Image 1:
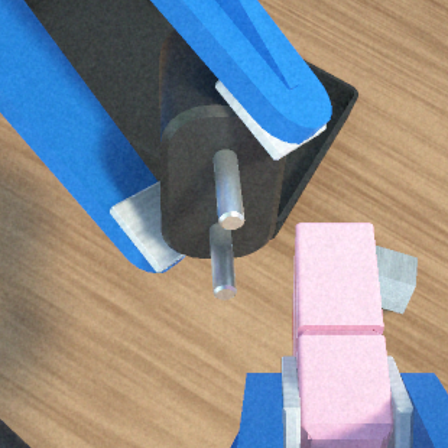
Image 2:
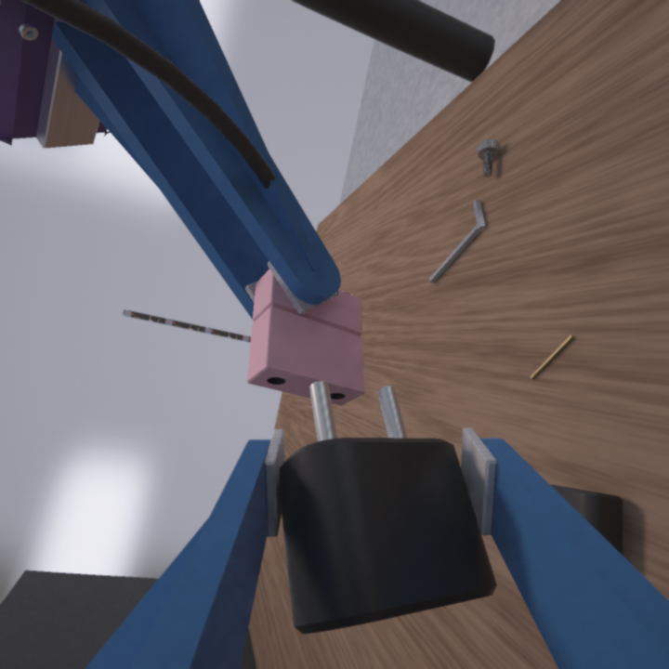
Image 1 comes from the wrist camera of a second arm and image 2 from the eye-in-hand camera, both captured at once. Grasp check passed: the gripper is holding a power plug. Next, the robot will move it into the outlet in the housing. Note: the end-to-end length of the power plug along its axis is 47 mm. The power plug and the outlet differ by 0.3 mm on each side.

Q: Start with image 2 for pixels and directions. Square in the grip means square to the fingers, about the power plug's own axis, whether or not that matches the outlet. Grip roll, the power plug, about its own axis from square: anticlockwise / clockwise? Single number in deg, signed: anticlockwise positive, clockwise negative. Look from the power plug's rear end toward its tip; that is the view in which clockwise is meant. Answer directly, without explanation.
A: -28
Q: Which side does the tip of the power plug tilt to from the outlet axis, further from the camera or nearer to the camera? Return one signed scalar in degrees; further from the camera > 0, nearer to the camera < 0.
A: 2
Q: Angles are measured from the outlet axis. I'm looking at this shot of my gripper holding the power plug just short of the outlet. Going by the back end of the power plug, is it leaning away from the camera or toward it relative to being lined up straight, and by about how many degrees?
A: Toward the camera, 2°
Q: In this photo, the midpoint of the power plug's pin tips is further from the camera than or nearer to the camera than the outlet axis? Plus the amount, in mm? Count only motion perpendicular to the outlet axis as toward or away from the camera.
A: 13 mm nearer
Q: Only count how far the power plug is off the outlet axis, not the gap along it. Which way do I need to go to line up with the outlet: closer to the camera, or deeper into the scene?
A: Deeper into the scene.
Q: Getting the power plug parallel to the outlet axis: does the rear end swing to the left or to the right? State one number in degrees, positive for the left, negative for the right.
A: 9
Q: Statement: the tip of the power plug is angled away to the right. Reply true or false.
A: false
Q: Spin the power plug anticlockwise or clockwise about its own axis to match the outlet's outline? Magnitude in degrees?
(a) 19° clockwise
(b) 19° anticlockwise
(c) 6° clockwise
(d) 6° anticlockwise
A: c
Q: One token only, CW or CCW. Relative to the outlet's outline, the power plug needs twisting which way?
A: CW
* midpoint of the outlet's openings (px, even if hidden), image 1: (328, 275)
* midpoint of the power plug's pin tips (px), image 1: (228, 260)
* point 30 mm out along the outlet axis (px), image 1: (321, 144)
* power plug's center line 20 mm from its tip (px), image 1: (221, 182)
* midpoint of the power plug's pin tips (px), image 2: (353, 386)
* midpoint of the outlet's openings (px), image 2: (307, 388)
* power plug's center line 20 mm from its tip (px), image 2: (370, 469)
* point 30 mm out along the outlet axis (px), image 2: (304, 506)
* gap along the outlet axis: 5 mm
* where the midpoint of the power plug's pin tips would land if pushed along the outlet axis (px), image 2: (353, 368)
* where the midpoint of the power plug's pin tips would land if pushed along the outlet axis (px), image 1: (227, 283)
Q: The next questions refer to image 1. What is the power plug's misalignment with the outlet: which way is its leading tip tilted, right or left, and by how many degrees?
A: Right, 7 degrees
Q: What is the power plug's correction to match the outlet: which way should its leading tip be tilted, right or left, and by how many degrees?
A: Left, 7 degrees
